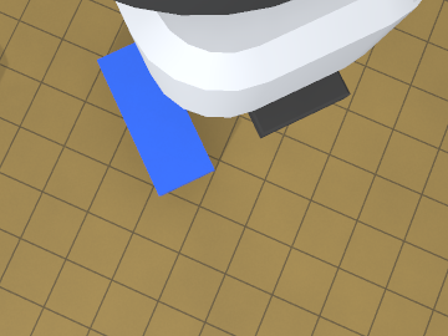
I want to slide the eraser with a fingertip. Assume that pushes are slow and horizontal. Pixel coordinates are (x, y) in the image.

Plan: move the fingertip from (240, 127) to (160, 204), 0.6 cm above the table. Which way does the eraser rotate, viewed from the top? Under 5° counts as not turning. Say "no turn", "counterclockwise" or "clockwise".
clockwise
